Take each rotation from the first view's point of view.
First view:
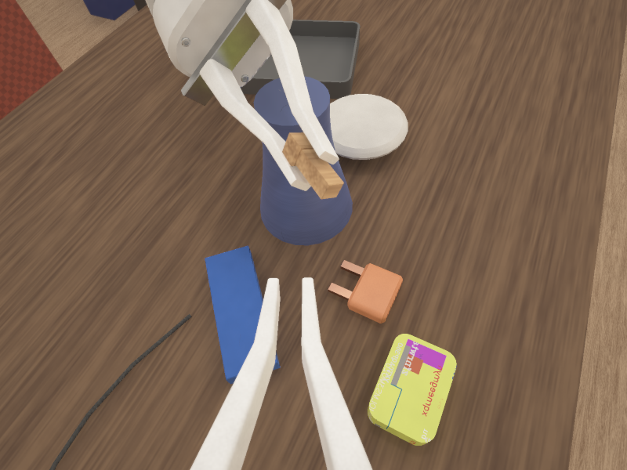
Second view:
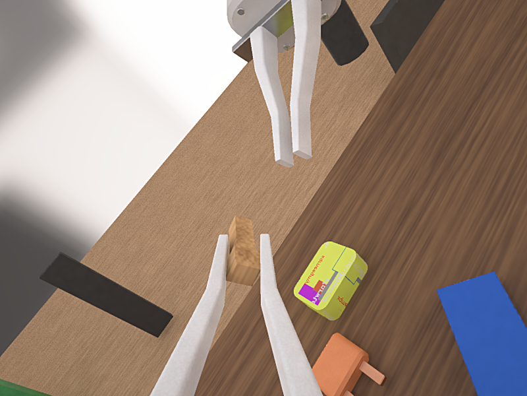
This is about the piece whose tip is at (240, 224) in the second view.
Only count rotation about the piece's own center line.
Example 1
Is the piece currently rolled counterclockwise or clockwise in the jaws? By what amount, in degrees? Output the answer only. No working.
23 degrees counterclockwise
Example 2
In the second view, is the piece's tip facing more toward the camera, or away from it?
away
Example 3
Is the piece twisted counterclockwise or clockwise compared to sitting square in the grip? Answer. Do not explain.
counterclockwise
